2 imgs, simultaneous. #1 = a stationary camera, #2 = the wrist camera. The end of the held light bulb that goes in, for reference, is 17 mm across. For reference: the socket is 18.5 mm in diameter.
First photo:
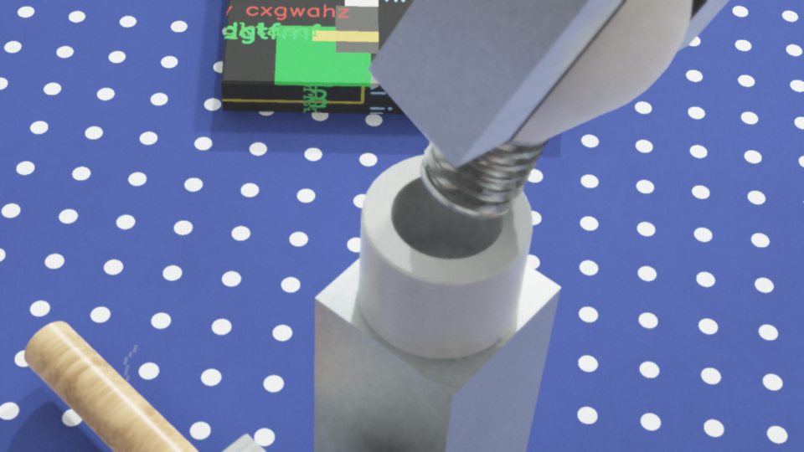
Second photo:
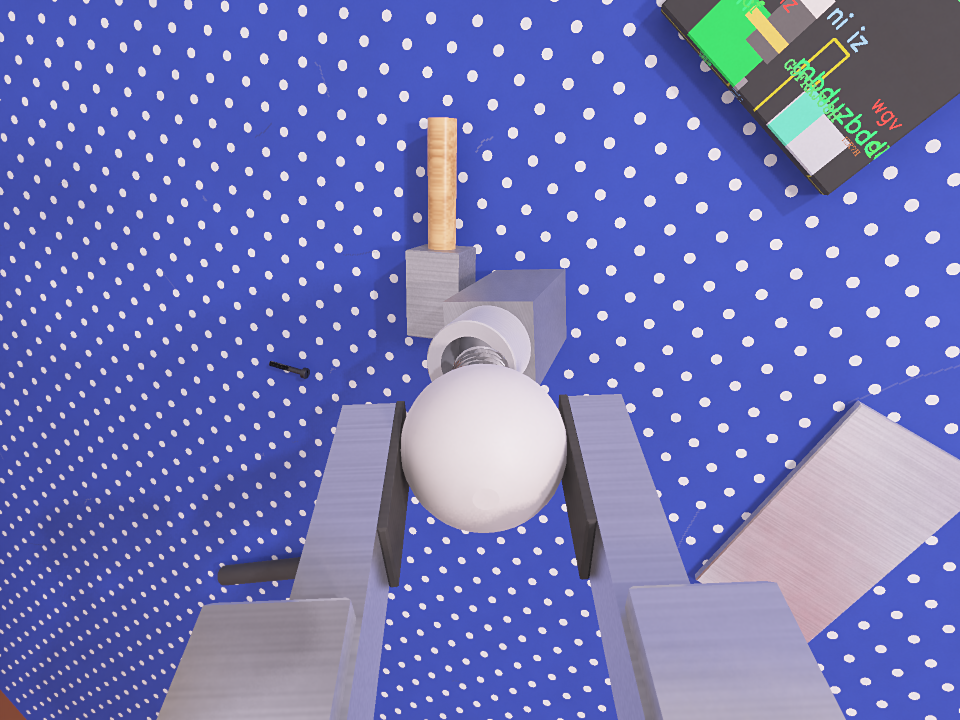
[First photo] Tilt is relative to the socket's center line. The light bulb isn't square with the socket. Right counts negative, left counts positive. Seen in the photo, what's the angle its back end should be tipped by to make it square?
15.8°

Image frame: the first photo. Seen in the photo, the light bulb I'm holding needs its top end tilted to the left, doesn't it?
Yes

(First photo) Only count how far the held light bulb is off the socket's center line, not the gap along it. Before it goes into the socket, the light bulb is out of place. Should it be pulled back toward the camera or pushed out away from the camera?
Pulled back

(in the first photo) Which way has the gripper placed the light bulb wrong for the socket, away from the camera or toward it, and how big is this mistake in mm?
Away from the camera, 3.6 mm.

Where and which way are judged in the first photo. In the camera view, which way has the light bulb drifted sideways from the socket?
To the right

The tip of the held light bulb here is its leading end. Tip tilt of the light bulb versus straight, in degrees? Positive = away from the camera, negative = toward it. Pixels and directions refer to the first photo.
-10.4°

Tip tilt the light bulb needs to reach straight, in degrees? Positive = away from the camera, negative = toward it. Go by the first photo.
+10.4°

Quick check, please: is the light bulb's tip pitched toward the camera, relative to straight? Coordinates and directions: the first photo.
Yes
